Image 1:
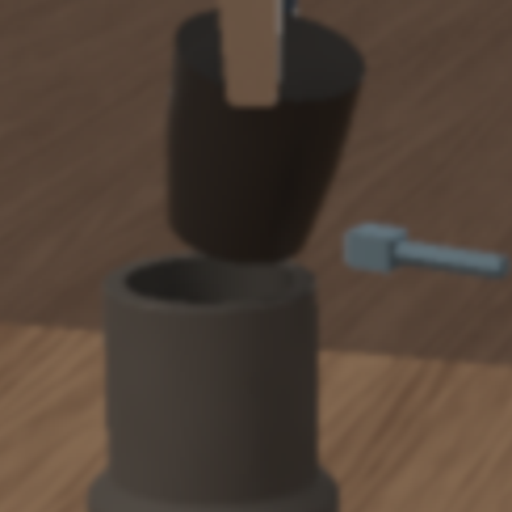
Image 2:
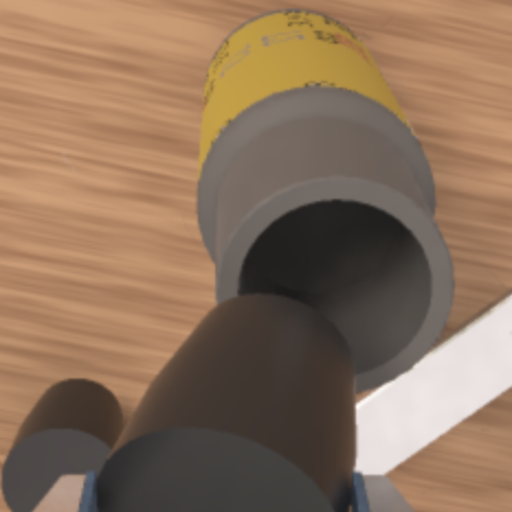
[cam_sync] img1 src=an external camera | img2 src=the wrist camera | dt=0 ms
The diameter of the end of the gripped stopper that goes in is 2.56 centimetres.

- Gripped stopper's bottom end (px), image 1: (237, 226)
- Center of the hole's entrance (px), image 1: (209, 279)
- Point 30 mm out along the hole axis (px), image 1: (206, 79)
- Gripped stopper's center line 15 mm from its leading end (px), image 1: (254, 135)
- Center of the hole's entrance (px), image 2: (334, 290)
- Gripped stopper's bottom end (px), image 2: (272, 362)
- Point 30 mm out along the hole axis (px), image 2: (359, 403)
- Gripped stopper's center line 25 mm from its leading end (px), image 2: (223, 505)
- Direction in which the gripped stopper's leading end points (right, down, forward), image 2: [0.25, -0.47, 0.85]
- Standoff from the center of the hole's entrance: 10.4 mm
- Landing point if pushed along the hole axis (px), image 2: (269, 325)
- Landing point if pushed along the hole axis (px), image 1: (238, 296)
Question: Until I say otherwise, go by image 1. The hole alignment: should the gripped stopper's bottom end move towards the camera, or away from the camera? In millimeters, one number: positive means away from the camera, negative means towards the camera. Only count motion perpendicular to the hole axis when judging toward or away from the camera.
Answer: 9.1
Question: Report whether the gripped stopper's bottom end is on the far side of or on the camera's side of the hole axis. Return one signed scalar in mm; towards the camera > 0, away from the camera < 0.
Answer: 9.1
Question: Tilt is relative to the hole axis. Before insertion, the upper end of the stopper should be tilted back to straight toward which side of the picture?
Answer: Left
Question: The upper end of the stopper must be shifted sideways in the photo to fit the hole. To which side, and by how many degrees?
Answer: Left, 10°
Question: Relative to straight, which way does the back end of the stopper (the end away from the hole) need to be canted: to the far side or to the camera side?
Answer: Far side
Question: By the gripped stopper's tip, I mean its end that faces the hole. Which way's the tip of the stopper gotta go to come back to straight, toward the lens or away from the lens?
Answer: Toward
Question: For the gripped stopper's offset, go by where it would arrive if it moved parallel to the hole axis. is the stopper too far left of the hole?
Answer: no
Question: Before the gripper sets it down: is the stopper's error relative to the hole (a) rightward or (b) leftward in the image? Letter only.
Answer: a
